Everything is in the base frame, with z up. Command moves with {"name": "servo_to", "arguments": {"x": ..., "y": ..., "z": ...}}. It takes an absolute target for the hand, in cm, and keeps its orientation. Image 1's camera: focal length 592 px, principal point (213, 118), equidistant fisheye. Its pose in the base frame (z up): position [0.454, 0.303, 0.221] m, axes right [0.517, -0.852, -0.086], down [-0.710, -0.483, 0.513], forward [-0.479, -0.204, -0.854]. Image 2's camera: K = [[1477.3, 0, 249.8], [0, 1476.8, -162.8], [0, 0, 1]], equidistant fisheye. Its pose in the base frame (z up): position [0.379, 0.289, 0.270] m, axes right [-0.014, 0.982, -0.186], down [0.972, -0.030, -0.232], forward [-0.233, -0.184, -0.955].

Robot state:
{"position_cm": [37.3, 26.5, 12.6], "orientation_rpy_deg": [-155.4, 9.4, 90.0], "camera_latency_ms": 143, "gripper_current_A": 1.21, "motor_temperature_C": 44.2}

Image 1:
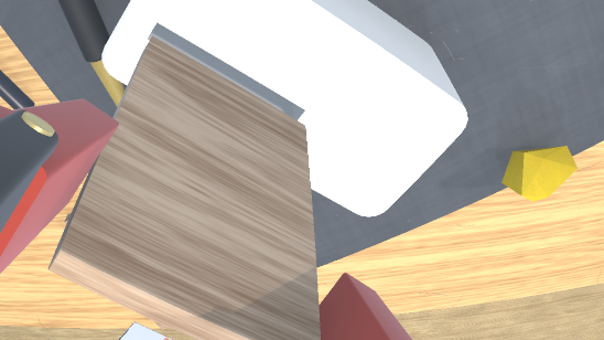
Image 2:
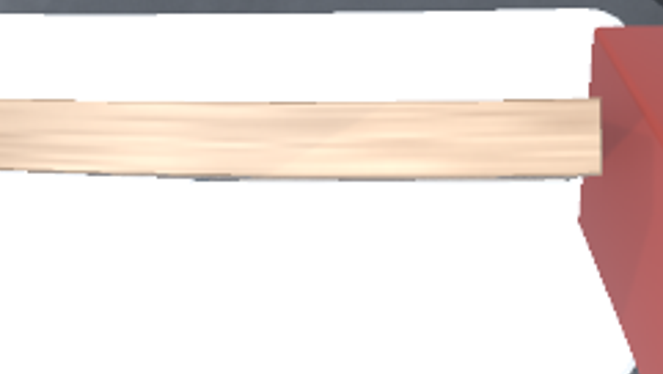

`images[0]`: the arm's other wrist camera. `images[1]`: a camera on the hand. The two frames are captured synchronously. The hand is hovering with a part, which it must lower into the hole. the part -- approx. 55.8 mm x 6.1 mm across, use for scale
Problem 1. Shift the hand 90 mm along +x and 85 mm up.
{"name": "servo_to", "arguments": {"x": 46.3, "y": 26.5, "z": 21.1}}
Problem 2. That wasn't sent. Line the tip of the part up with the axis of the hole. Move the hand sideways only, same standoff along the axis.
{"name": "servo_to", "arguments": {"x": 37.3, "y": 26.5, "z": 12.6}}
